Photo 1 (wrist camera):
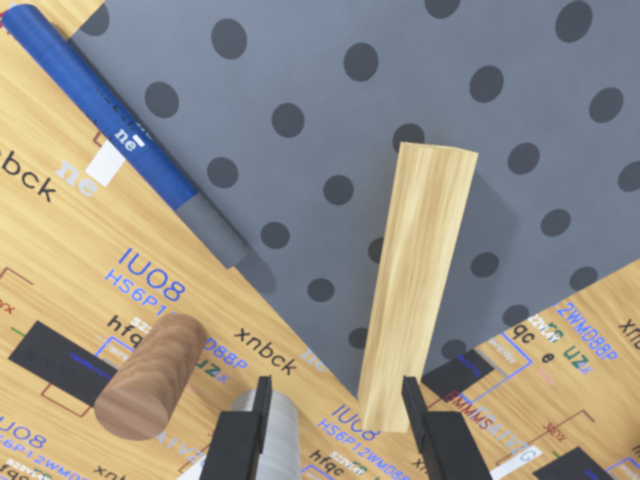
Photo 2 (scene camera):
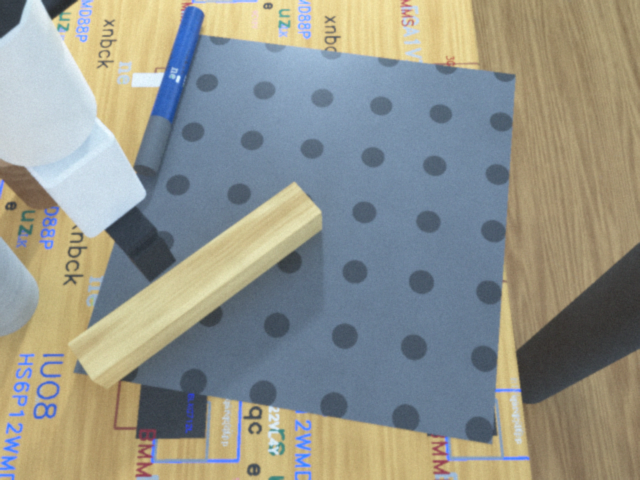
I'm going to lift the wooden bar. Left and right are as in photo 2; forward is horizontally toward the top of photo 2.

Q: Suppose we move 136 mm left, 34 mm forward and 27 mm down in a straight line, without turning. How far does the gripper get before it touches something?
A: About 48 mm
